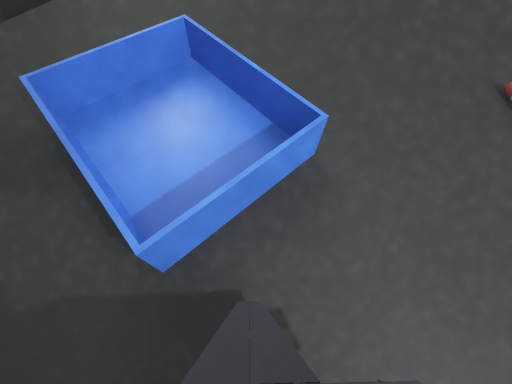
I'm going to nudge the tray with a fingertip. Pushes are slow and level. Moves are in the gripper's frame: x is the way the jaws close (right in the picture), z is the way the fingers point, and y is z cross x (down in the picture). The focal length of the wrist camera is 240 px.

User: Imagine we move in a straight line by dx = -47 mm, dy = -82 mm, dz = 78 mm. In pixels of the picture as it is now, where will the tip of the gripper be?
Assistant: (191, 154)

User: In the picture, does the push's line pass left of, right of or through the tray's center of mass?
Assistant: Through it

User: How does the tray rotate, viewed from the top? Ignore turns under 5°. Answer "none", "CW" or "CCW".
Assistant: none
